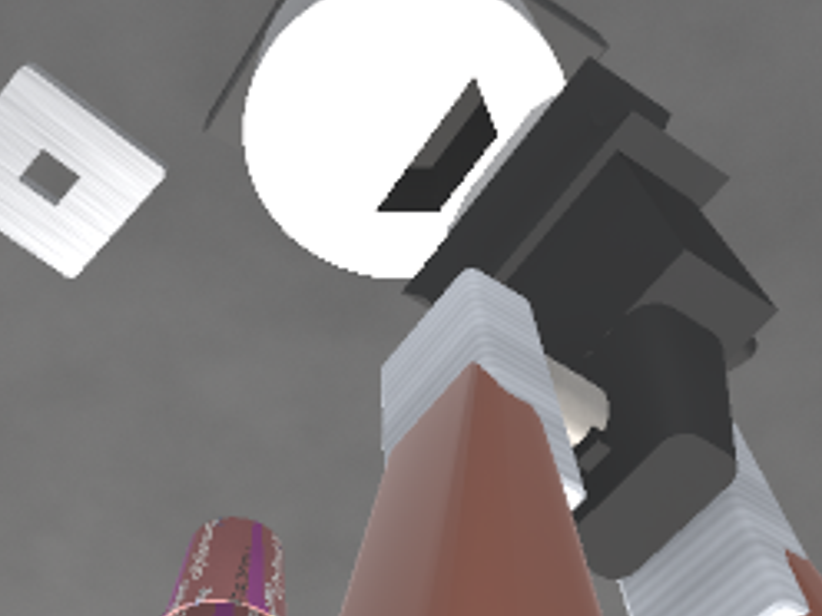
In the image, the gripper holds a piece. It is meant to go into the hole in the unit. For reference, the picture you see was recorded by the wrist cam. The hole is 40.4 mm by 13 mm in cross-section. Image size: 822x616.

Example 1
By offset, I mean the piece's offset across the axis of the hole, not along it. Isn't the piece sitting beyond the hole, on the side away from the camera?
No
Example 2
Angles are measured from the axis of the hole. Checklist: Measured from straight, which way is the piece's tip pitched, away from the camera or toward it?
The tip is pitched 3° away from the camera.
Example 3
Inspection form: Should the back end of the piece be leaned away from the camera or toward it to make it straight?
The back end should be leaned 3° away from the camera.
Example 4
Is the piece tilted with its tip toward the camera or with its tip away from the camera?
It's tilted 3° with its tip away from the camera.
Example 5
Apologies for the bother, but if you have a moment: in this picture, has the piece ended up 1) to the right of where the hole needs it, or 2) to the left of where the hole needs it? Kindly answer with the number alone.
1
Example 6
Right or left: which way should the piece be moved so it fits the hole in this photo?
left
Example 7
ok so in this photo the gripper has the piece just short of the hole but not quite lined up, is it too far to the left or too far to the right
too far to the right
